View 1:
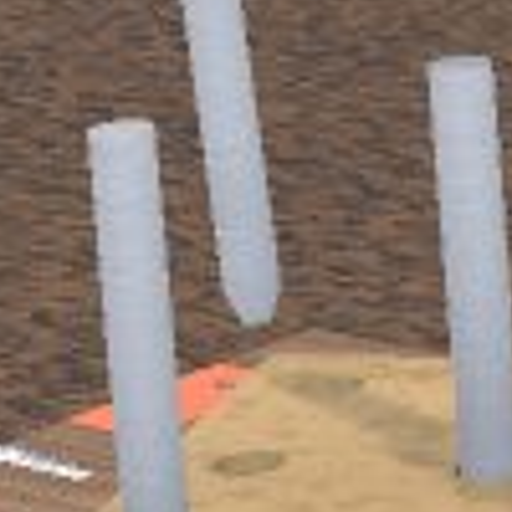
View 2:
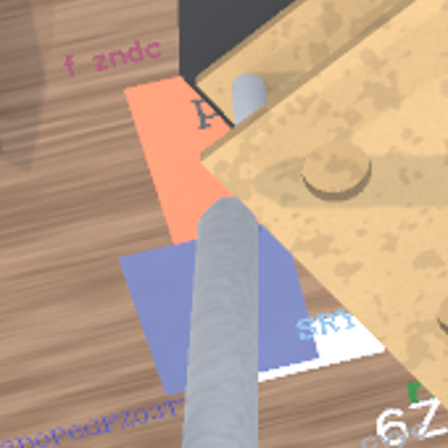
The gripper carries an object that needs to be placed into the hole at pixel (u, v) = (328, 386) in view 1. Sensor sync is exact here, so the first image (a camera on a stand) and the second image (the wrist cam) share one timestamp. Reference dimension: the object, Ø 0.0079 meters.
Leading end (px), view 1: (257, 320)
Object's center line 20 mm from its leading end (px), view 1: (236, 178)
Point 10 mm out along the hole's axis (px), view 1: (322, 314)
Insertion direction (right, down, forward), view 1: [0.08, 0.99, 0.10]
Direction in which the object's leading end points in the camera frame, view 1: [0.14, 0.99, 0.06]
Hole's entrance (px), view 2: (337, 171)
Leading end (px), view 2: (229, 209)
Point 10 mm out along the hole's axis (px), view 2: (345, 208)
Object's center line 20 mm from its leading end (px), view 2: (225, 296)
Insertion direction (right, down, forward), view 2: [-0.17, -0.48, 0.86]
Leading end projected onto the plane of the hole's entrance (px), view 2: (227, 184)
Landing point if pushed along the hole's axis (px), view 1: (261, 366)

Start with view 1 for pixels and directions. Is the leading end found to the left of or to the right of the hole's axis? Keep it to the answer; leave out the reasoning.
Left

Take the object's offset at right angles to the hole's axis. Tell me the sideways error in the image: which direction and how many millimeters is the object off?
Left, 9.0 mm

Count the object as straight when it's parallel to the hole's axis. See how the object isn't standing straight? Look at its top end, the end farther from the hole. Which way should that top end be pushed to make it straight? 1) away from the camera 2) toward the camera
2

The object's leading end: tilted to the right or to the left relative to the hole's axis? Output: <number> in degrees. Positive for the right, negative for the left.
+3.1

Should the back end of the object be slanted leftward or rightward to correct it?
It should be slanted rightward.

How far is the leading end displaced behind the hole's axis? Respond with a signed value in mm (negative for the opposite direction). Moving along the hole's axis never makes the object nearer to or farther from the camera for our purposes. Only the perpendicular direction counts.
+12.3

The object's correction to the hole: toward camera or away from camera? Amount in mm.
Toward camera, 12.3 mm.
